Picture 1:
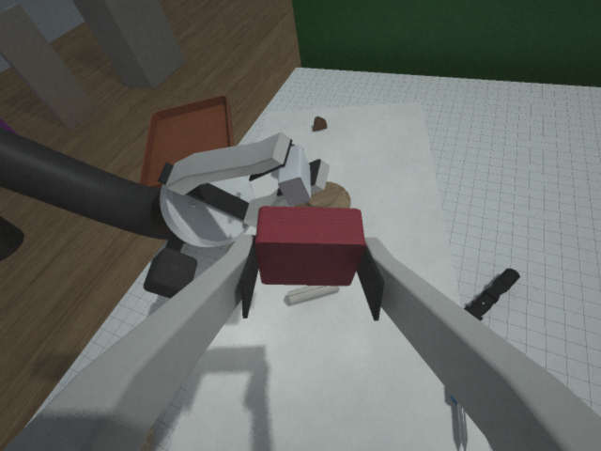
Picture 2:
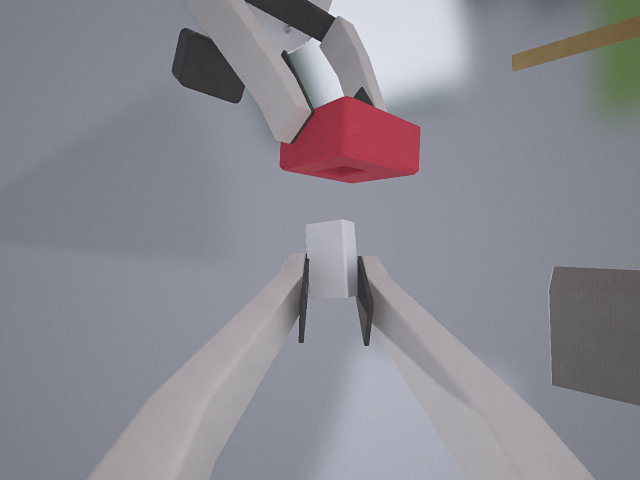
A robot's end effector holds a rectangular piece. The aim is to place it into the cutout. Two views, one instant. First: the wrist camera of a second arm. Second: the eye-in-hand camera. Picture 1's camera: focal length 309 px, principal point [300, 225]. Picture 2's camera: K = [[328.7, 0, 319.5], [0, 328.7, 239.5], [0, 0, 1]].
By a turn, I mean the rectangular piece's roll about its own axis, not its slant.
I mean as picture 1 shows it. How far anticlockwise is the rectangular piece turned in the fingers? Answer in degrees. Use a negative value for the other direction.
-29

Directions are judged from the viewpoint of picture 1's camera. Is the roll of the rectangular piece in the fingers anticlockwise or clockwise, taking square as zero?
Clockwise
